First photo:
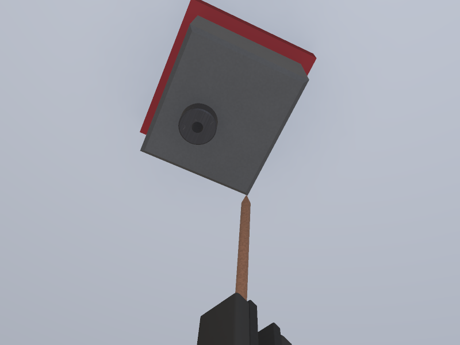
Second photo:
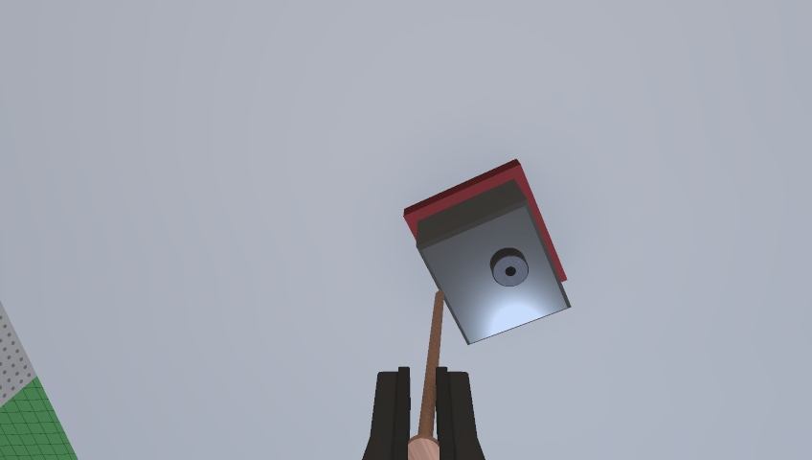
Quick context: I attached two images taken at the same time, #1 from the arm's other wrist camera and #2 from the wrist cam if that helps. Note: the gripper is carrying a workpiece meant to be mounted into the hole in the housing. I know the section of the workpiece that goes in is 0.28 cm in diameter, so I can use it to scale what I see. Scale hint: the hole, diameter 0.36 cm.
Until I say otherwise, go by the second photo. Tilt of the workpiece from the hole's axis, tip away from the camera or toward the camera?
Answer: away

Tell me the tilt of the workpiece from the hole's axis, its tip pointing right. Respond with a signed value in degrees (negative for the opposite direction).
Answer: 2.7

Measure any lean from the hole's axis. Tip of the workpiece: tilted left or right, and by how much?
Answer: Right by 2.7°
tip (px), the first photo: [246, 195]
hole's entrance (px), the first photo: [197, 127]
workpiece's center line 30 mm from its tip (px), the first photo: [242, 264]
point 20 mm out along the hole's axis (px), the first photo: [190, 151]
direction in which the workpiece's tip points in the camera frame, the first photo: [0.06, -0.53, 0.85]
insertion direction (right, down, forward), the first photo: [0.03, -0.42, 0.90]
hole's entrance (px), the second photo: [510, 271]
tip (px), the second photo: [440, 289]
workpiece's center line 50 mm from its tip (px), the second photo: [430, 388]
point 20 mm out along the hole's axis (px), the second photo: [521, 303]
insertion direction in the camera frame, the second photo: [0.04, -0.38, 0.92]
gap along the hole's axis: 11.9 mm
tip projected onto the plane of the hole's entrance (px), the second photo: [439, 271]
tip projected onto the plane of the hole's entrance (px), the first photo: [246, 178]

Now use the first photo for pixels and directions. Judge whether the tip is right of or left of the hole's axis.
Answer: right
